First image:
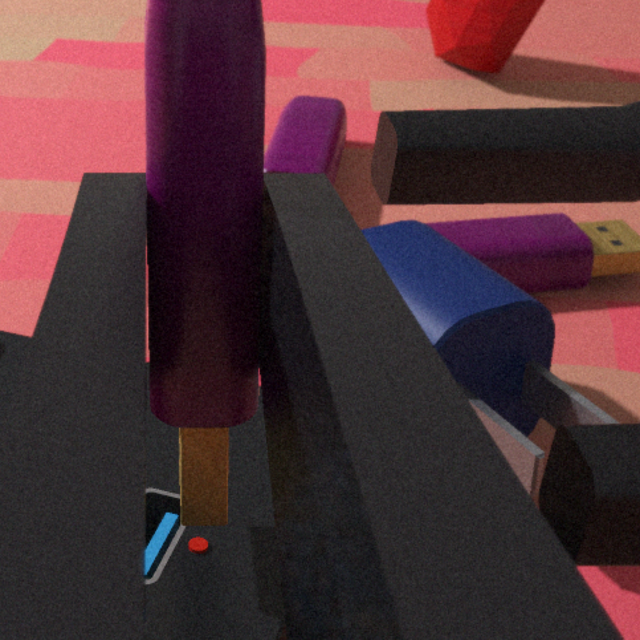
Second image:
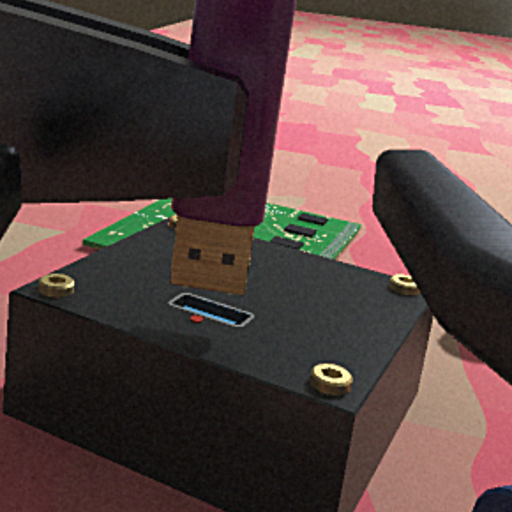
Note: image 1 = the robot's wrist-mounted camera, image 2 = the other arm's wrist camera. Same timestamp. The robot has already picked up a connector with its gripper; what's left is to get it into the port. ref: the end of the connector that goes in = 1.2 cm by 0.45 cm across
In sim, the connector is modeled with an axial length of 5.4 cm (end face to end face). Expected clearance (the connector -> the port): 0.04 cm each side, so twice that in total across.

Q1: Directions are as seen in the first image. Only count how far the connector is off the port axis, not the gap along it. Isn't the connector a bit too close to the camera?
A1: Yes
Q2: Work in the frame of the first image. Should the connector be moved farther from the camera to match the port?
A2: Yes
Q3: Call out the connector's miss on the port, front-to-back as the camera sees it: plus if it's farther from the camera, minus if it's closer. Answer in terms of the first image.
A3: -1 mm
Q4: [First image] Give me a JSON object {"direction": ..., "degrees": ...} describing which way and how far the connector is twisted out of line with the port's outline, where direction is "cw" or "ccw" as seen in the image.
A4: {"direction": "ccw", "degrees": 21}
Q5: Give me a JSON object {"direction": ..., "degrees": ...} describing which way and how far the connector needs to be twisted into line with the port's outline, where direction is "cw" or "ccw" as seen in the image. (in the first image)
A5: {"direction": "cw", "degrees": 21}
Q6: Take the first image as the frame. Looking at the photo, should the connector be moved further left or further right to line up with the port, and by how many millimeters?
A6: Further left, 5 mm
